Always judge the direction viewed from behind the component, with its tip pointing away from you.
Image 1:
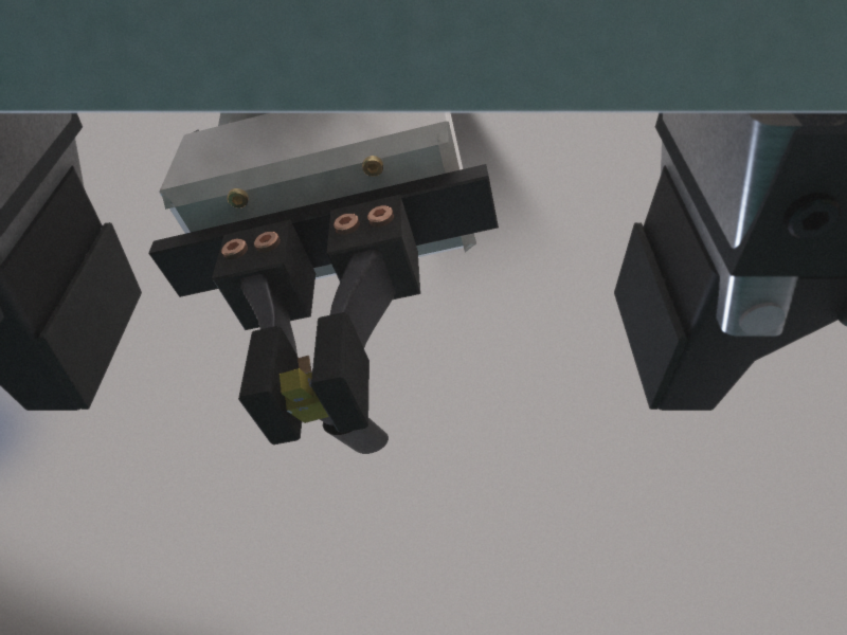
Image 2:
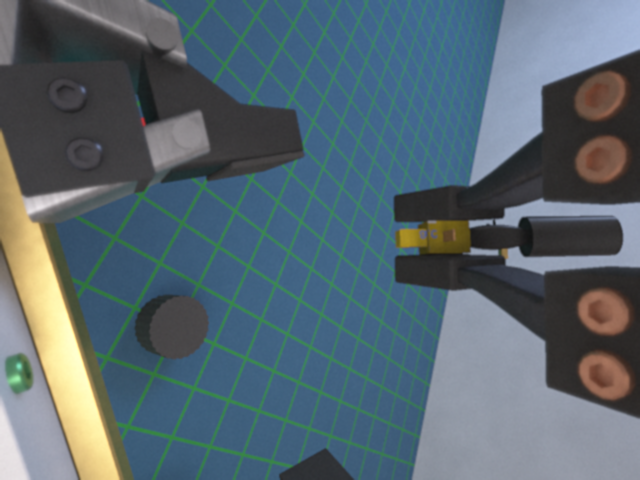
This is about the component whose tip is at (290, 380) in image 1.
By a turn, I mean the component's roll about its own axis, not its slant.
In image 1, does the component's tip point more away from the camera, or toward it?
toward
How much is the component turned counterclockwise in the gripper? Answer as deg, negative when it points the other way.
-5
